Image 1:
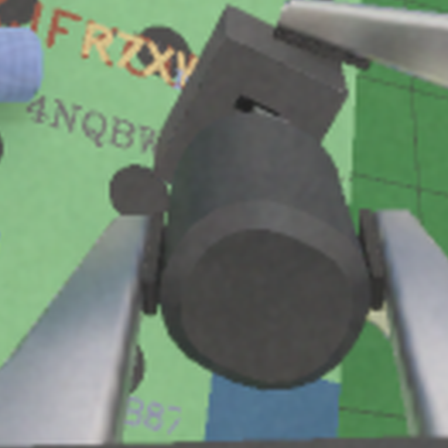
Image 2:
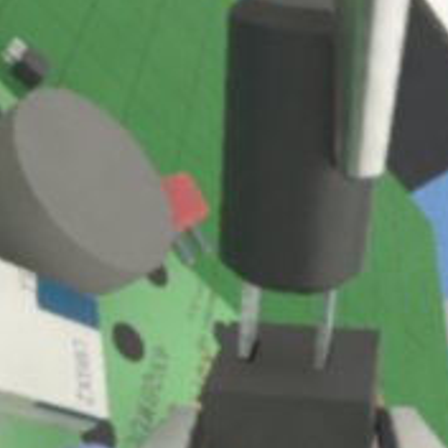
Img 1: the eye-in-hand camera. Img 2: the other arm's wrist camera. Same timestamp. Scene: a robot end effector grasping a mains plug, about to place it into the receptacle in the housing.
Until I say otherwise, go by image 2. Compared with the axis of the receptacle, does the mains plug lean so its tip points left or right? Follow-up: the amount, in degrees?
5 deg left
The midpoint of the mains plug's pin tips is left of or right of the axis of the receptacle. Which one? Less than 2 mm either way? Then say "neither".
neither
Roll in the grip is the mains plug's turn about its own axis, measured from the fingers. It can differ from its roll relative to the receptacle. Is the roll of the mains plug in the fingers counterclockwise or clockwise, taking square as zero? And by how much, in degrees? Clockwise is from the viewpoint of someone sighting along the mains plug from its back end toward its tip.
28 deg clockwise
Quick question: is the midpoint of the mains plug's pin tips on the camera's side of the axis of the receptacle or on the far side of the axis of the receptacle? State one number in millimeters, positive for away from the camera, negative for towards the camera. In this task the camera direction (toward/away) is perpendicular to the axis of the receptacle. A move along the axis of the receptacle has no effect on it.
-2.4
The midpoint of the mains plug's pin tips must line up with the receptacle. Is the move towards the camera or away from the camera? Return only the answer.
away
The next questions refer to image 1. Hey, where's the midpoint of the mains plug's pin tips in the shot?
(252, 150)
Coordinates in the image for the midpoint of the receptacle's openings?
(238, 142)
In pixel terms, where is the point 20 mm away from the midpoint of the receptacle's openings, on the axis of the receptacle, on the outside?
(238, 195)
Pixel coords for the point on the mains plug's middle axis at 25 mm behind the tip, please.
(257, 205)
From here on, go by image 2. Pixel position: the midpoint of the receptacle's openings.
(286, 353)
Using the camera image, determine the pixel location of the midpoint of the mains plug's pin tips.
(283, 355)
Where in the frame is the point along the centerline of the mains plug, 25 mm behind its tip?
(295, 218)
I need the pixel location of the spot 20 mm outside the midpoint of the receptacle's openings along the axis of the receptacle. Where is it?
(283, 247)
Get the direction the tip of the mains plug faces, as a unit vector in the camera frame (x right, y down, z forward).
[-0.08, 0.87, 0.48]
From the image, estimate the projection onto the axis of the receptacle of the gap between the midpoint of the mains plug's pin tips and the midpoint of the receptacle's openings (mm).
1.1
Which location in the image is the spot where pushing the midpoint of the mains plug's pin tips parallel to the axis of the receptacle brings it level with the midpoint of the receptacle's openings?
(283, 360)
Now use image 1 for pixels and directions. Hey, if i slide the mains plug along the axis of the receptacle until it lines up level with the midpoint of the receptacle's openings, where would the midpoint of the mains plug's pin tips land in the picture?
(252, 148)
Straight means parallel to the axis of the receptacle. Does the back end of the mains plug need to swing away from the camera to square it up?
Yes
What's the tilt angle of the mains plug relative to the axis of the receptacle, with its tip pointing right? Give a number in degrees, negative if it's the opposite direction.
-1
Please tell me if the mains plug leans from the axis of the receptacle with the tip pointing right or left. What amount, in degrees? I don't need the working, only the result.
1 deg left
